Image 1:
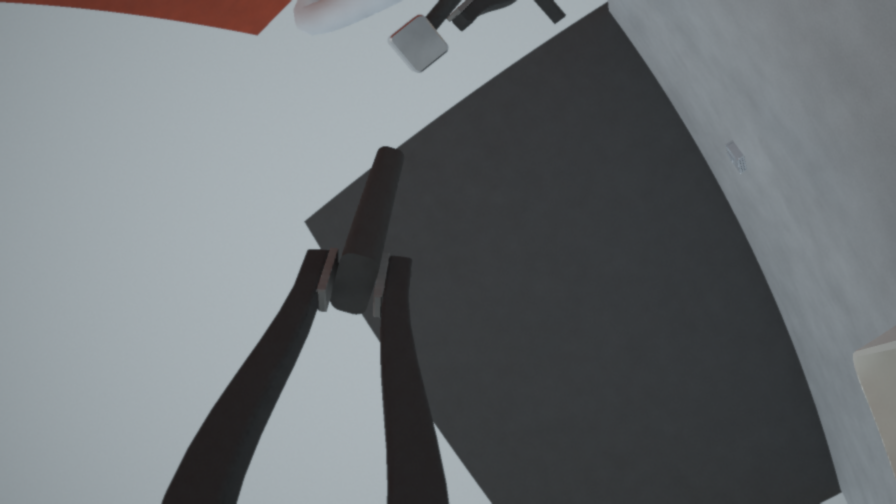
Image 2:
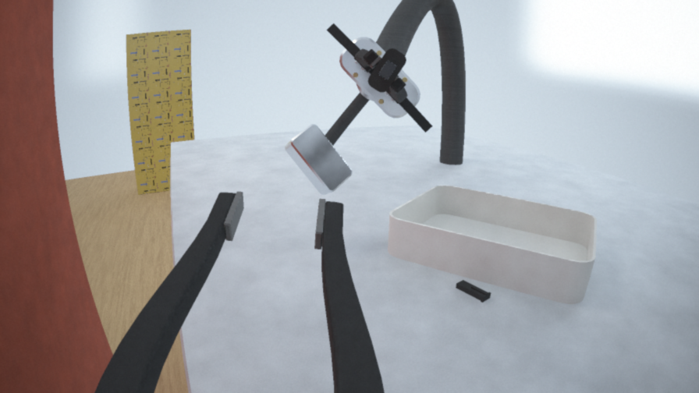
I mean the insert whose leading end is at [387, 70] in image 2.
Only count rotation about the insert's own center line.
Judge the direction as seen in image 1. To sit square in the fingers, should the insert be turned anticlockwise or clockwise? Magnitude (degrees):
13° anticlockwise

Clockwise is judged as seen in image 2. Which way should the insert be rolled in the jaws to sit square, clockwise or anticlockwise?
Clockwise

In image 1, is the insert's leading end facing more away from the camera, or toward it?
Away
